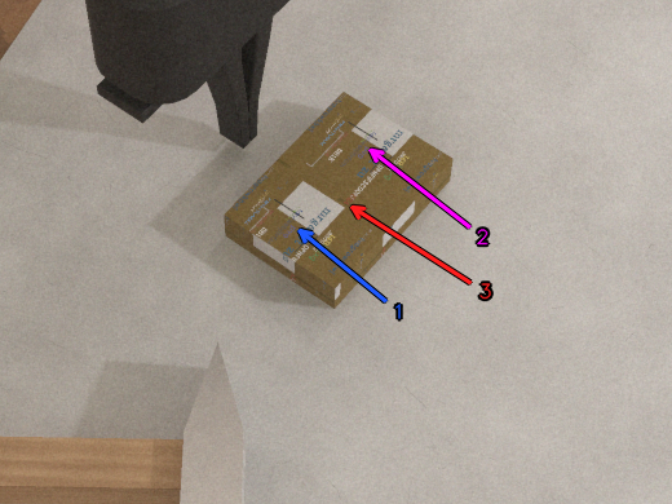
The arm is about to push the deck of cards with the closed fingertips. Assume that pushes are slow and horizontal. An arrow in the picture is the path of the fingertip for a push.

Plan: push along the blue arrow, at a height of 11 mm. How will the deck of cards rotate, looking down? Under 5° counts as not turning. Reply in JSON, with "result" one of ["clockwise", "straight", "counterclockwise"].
{"result": "clockwise"}
